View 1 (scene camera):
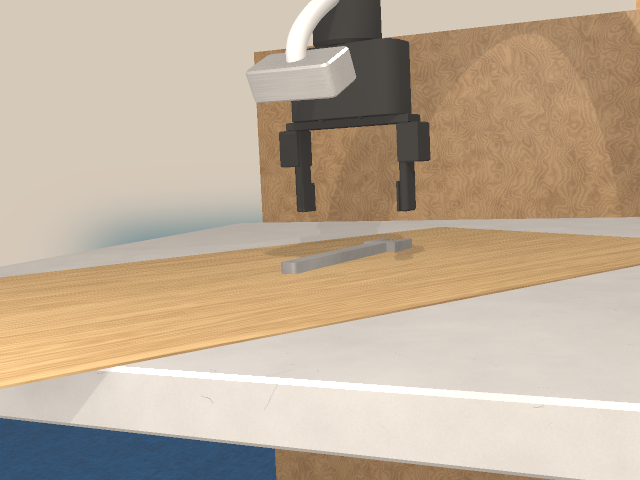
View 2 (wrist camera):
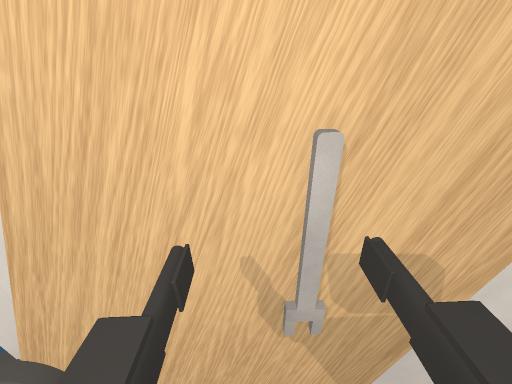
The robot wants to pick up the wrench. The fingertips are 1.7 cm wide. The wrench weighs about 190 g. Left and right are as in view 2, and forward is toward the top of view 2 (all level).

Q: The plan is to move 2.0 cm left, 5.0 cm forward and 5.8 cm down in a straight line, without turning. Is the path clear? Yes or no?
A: No
